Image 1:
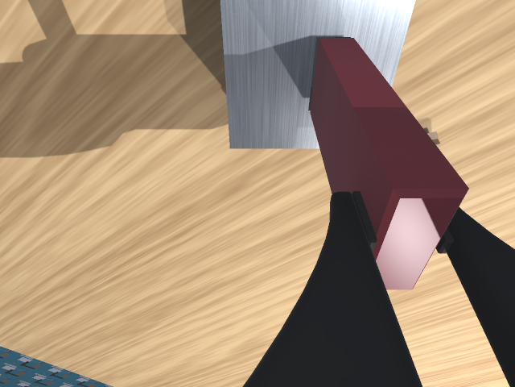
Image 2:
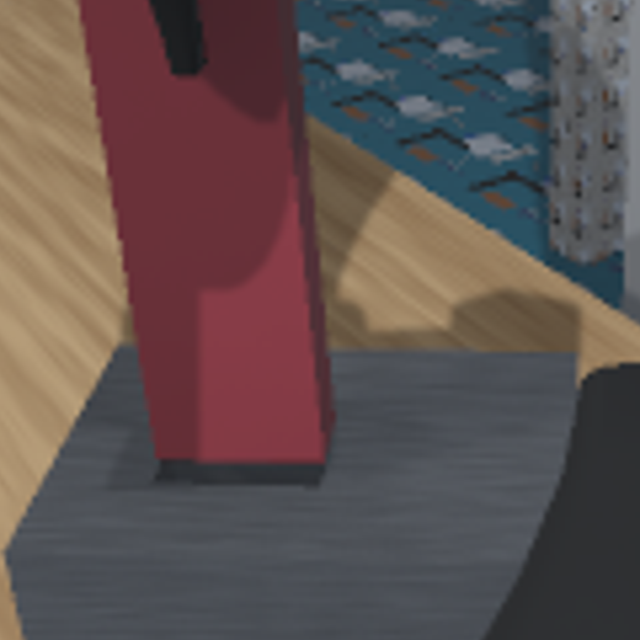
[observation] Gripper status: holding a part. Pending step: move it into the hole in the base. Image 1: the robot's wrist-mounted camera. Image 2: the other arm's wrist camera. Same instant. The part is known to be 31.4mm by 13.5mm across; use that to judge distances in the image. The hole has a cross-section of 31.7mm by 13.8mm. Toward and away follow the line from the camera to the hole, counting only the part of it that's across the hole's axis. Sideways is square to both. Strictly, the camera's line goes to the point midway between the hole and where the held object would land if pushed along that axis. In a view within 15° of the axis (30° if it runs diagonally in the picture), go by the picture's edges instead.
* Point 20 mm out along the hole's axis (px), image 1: [336, 96]
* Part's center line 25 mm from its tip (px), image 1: [341, 104]

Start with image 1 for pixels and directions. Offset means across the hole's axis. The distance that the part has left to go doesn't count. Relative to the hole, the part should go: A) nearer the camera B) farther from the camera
B

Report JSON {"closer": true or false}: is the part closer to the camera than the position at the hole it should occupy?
{"closer": true}
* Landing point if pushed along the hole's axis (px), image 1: [328, 73]
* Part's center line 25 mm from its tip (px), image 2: [232, 329]
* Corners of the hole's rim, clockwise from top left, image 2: [170, 442], [331, 445], [320, 487], [151, 482]
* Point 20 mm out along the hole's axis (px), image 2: [232, 373]
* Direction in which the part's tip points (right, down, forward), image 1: [0.00, -0.66, 0.75]
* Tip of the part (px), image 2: [248, 445]
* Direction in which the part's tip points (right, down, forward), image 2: [0.03, 0.86, 0.52]
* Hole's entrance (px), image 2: [243, 464]
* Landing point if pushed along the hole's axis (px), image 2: [250, 463]

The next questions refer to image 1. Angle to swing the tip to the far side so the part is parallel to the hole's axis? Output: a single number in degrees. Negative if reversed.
1
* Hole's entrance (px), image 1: [327, 76]
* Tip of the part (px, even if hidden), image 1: [329, 77]

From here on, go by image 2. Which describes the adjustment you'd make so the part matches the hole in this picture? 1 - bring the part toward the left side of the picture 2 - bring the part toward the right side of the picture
1
